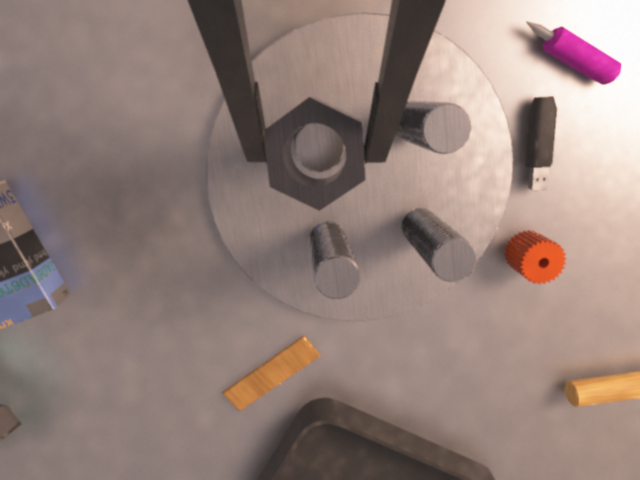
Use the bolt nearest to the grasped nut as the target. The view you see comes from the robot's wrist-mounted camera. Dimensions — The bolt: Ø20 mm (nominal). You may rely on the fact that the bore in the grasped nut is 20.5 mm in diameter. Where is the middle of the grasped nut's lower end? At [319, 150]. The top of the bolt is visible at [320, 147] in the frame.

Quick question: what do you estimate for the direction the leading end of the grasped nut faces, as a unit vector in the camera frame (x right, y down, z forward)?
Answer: [0.09, -0.29, 0.95]

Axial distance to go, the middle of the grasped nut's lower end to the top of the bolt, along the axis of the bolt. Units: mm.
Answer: Unclear from nearly end-on: roughly 0 to 18 mm. A look from the side would settle it.

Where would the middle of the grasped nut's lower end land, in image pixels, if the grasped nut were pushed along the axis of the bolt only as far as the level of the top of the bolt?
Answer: [317, 146]

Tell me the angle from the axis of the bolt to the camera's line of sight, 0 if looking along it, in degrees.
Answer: 7

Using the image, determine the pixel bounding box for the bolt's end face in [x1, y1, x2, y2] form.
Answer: [296, 123, 343, 170]

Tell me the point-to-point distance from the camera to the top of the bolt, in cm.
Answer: 19.0 cm

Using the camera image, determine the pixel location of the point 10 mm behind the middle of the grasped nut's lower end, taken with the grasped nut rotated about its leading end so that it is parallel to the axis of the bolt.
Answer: [320, 153]

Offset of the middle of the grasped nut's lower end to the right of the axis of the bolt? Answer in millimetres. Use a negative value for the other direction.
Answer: -1.1

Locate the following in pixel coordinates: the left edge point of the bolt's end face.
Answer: [296, 147]
